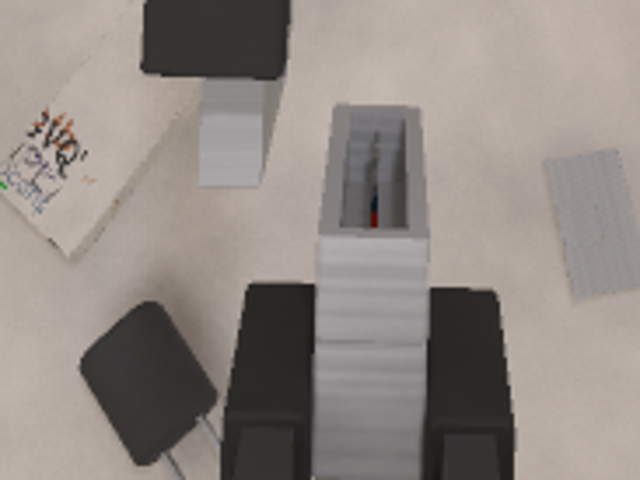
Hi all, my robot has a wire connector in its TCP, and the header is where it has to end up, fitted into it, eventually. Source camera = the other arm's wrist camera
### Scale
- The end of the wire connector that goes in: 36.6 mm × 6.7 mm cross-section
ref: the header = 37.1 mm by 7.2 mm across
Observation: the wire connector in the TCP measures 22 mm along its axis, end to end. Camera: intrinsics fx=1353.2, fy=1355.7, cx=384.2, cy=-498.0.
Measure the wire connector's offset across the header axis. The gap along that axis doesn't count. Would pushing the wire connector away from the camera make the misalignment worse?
Yes

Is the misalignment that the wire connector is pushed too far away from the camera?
Yes

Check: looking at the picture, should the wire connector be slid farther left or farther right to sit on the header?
Farther right

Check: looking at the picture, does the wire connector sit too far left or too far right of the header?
Too far left

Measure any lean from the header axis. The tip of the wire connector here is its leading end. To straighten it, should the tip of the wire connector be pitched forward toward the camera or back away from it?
The tip should be pitched forward toward the camera.
